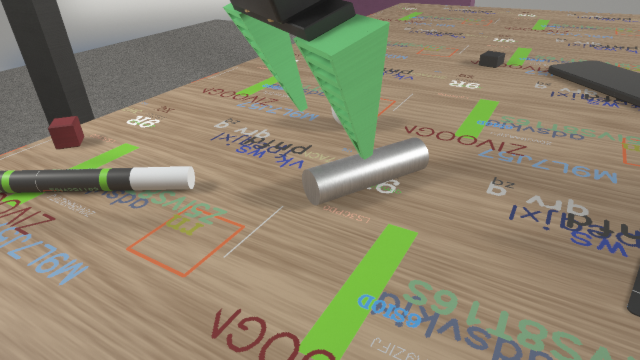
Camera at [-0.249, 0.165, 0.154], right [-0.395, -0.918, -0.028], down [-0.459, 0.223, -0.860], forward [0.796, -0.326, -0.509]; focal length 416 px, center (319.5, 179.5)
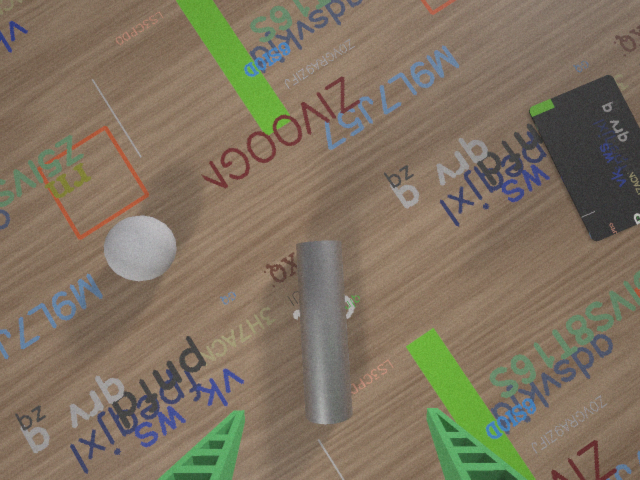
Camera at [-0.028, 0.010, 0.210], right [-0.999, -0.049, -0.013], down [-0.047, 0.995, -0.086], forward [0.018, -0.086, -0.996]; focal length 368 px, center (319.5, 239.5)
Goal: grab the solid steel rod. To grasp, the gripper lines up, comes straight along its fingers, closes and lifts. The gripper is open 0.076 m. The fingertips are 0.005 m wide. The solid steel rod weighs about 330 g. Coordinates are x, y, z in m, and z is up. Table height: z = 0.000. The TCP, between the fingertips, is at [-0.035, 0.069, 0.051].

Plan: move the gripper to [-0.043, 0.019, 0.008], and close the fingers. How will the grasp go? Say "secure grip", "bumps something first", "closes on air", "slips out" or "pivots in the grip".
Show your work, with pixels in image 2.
Open fingertips: [281, 289] and [421, 287]
Their height above the table: 0.008 m
Way in: clear.
The fingers overlap it by 0.018 m from their tips.
Width at the pads: 0.025 m
Once gripped, the pads press on it about 5° from head-on.
Weight: about 330 g
Center of mass: [323, 326]
The pads can hold that.
Answer: secure grip

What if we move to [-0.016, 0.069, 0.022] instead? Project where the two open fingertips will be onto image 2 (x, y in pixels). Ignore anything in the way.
[219, 390] and [371, 388]

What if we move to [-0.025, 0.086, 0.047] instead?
[220, 450] and [398, 448]
